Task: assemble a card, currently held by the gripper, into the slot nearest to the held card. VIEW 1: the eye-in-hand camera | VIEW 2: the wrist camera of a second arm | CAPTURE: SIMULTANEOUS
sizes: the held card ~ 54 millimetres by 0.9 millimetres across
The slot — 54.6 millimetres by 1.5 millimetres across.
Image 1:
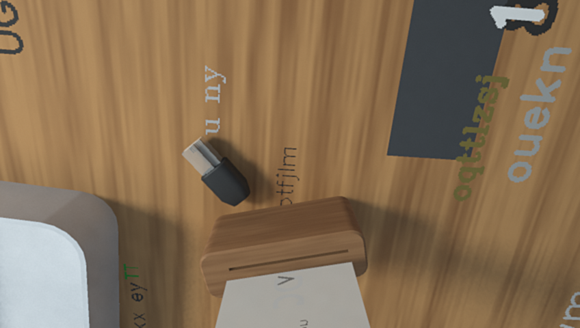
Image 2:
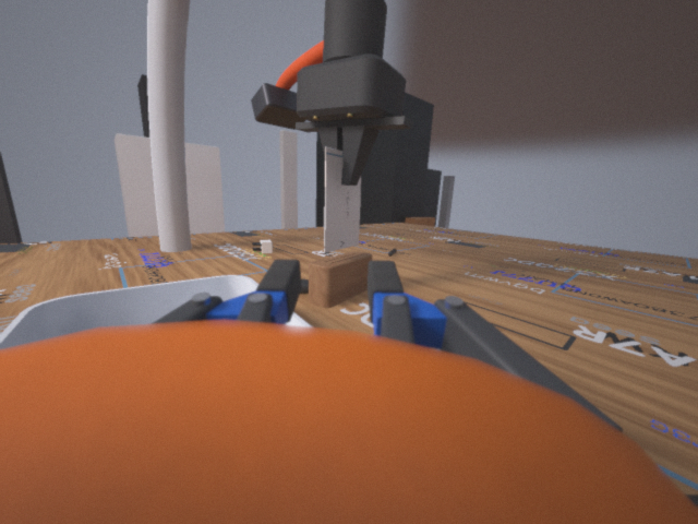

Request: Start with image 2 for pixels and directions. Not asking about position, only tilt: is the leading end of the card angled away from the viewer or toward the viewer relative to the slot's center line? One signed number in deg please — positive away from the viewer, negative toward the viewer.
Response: 0.3
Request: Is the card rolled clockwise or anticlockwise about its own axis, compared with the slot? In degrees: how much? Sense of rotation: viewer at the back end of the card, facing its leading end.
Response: 0.0 deg
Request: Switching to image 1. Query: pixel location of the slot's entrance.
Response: (288, 260)
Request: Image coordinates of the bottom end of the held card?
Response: (288, 272)
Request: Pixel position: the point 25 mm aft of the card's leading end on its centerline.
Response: (289, 316)
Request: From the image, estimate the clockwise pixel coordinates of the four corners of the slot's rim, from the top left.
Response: (230, 267), (346, 249), (346, 252), (231, 270)
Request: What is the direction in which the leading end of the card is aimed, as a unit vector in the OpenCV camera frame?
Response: [-0.01, -0.34, 0.94]
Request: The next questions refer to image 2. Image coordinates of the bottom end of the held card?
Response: (342, 248)
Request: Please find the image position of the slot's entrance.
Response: (342, 257)
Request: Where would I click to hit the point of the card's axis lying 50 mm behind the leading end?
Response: (344, 194)
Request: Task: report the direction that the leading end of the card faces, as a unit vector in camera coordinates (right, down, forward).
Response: [-0.03, 0.97, 0.24]
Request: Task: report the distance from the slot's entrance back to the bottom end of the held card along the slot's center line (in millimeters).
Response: 8.3 mm
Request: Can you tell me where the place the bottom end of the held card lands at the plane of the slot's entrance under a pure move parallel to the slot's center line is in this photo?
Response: (342, 257)
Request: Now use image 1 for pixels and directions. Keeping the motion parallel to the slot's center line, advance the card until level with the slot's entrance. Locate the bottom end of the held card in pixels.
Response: (288, 260)
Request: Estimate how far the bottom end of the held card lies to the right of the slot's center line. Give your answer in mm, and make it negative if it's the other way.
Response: 0.2
